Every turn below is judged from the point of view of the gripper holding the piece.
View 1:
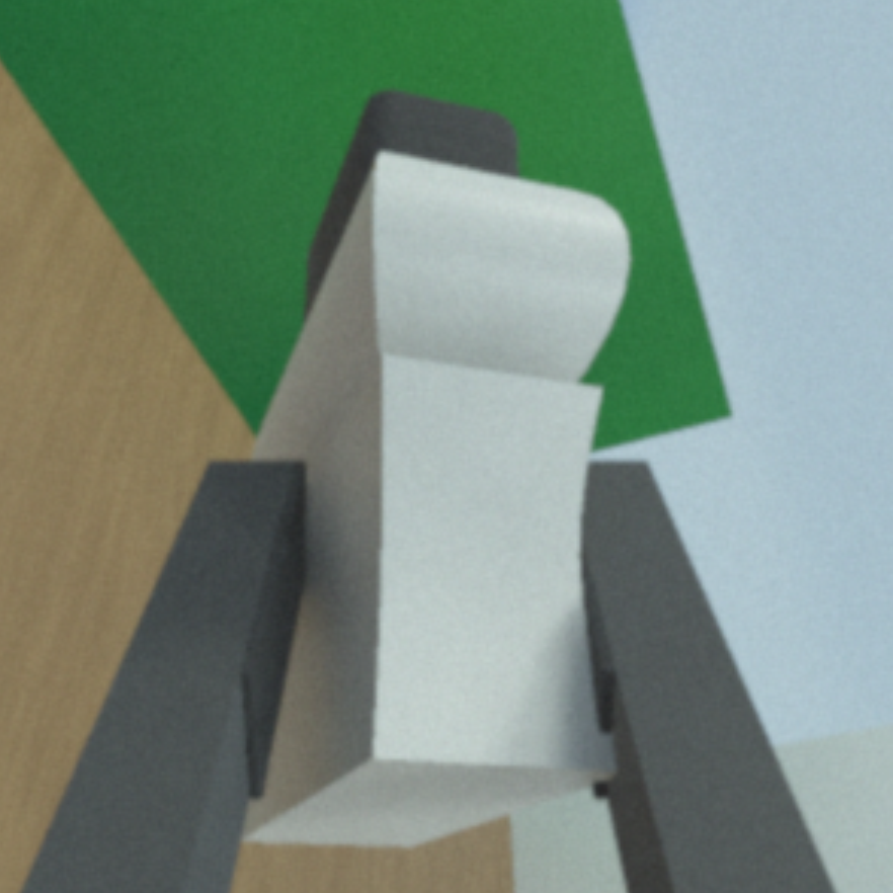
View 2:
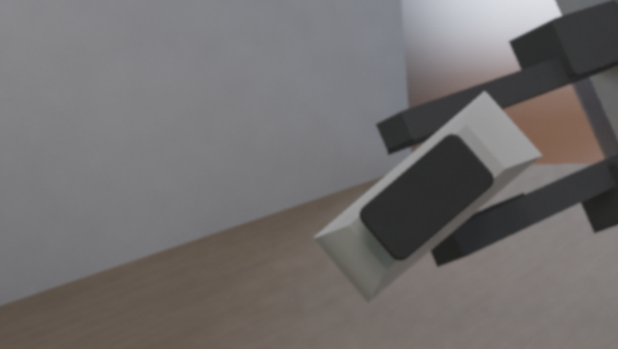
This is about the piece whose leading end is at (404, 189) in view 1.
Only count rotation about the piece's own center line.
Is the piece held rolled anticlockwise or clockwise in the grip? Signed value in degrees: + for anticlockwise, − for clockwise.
-17.7
